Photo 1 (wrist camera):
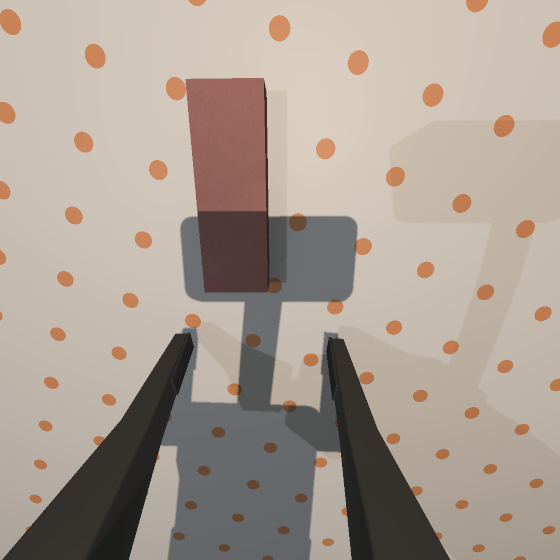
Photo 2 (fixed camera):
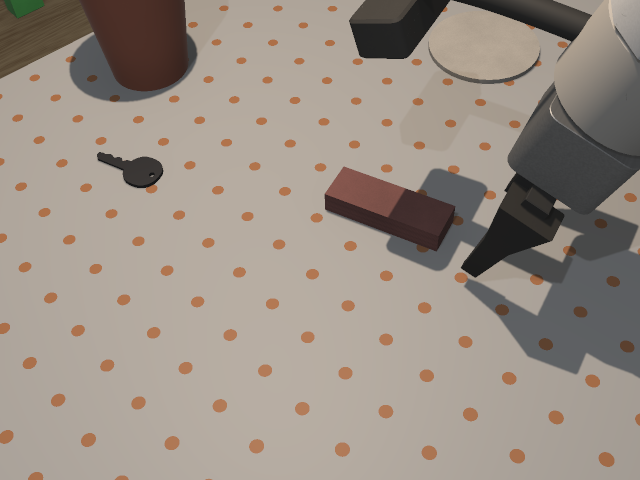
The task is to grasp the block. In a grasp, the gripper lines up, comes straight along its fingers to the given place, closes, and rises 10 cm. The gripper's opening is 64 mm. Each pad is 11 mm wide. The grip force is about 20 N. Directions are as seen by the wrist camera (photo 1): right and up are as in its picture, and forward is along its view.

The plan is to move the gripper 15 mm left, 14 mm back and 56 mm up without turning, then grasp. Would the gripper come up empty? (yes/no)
no

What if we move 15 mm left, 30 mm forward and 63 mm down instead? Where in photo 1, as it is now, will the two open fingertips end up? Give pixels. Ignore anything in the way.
[182, 437] and [293, 441]
